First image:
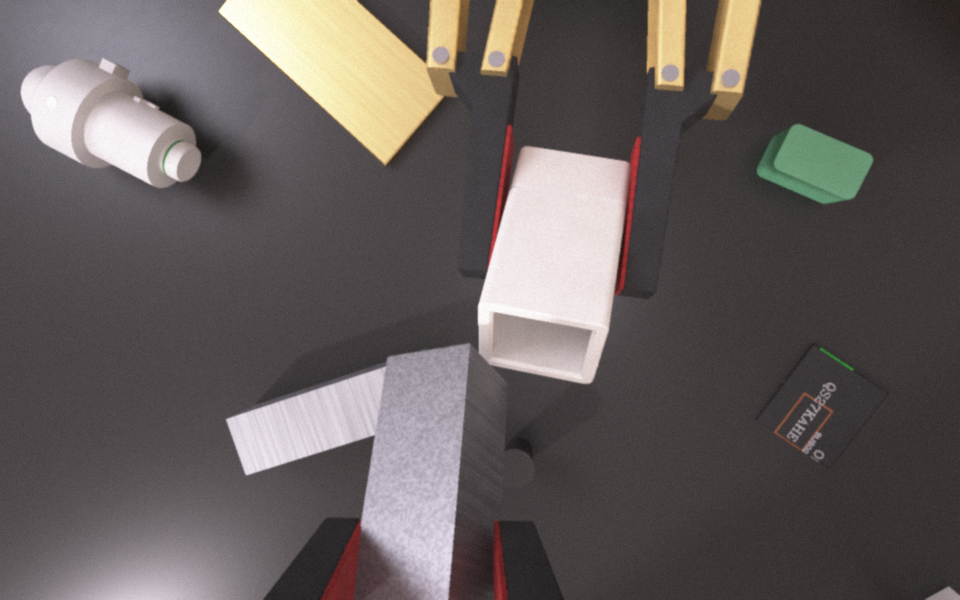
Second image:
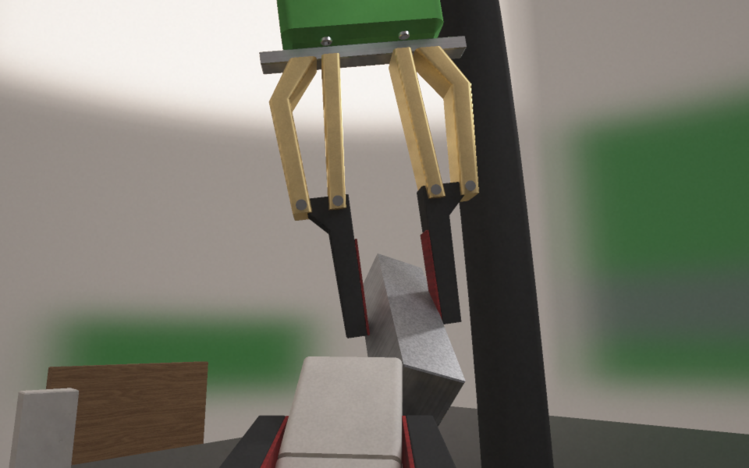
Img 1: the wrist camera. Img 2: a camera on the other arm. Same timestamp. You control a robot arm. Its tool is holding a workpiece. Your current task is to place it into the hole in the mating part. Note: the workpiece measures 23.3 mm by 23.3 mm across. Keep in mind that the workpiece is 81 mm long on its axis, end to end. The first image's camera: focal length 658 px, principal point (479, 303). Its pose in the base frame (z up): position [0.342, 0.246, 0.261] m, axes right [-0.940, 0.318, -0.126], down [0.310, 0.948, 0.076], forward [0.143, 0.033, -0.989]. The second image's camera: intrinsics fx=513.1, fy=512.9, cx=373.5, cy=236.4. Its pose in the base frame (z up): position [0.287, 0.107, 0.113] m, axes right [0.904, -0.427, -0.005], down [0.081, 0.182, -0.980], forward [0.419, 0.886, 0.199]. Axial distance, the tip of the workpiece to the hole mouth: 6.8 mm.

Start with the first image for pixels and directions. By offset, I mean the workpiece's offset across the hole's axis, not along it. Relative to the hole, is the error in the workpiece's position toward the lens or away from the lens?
Away from the lens
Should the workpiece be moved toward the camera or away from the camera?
toward the camera
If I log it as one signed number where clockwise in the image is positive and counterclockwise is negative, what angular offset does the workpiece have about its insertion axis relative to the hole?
-24°
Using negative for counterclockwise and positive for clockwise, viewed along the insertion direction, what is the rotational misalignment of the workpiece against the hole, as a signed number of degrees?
-24°
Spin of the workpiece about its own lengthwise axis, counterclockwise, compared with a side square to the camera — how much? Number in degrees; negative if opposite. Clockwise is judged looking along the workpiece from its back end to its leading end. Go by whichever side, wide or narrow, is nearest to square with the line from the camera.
30
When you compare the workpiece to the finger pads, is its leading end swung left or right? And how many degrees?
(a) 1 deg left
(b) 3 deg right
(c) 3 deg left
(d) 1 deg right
b
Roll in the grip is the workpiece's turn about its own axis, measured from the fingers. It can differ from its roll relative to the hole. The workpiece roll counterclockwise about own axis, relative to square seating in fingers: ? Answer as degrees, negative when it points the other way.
26
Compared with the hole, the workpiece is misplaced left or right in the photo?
Left
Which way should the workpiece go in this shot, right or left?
It should go right.
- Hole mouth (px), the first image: (538, 346)
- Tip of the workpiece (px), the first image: (449, 368)
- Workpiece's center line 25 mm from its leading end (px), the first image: (439, 462)
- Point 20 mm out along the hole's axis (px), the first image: (523, 419)
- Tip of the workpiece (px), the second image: (420, 399)
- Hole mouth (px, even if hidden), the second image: (354, 394)
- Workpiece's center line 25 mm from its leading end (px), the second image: (408, 353)
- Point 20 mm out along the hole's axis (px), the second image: (359, 354)
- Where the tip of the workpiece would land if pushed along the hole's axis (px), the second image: (421, 414)
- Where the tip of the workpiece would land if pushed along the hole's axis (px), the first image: (455, 346)
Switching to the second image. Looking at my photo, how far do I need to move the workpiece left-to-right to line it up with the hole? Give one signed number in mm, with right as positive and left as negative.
-22.1 mm
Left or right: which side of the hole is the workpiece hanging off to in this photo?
right
